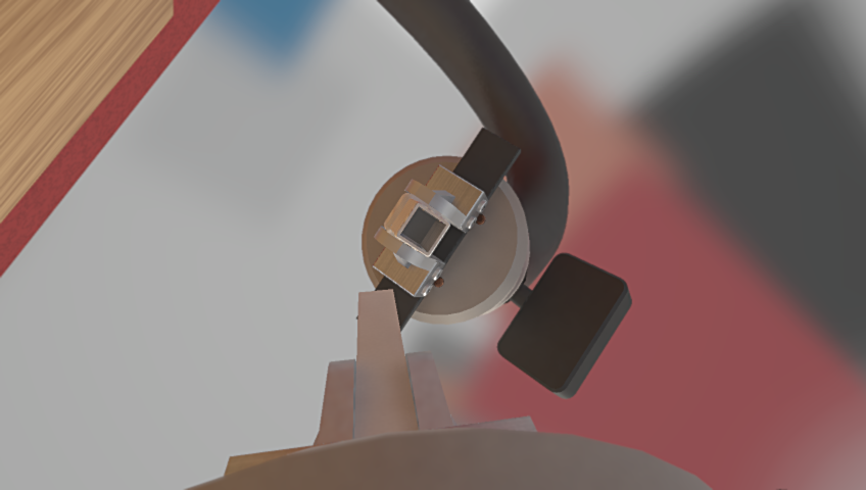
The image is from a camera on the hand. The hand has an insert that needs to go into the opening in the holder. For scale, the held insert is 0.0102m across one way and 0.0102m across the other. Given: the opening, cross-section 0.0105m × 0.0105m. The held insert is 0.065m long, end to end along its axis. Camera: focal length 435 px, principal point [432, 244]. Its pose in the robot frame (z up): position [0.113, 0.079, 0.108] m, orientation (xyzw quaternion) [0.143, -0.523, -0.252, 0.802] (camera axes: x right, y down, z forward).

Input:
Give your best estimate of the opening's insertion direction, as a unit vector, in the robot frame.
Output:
[-0.98, 0.00, 0.18]
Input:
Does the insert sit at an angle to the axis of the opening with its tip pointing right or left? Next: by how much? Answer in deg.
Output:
1.7° right
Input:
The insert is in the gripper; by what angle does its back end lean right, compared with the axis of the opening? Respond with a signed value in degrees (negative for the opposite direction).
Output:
-1.7
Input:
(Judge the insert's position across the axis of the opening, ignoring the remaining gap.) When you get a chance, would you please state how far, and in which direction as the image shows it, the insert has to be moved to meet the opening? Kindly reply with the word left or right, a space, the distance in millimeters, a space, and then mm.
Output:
right 15 mm
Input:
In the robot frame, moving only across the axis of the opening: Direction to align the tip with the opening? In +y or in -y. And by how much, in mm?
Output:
27 mm -y
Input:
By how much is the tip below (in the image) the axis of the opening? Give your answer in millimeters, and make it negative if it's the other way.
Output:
22
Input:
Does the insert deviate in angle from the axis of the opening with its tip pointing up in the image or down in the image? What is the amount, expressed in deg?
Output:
5.8° up
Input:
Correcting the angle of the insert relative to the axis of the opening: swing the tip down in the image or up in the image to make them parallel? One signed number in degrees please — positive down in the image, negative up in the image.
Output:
5.8
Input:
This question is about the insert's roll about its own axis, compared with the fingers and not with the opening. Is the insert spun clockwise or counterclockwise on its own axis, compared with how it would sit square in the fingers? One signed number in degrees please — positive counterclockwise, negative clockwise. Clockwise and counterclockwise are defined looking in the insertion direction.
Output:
0.0
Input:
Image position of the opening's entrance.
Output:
[423, 229]
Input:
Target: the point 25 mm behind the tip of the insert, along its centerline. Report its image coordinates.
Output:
[379, 345]
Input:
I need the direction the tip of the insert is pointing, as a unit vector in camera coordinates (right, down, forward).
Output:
[-0.15, -0.26, 0.95]
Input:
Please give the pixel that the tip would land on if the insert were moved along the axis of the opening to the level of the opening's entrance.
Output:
[376, 302]
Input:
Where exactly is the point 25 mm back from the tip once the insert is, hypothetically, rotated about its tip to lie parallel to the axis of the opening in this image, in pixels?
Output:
[382, 335]
